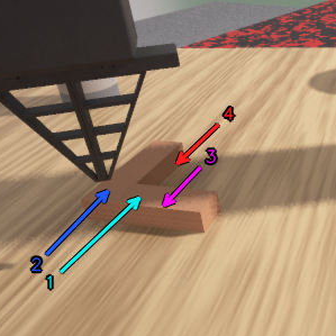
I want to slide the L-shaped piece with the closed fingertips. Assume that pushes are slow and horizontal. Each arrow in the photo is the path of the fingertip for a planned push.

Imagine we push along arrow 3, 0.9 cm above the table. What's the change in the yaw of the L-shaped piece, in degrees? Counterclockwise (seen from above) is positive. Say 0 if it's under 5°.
-15
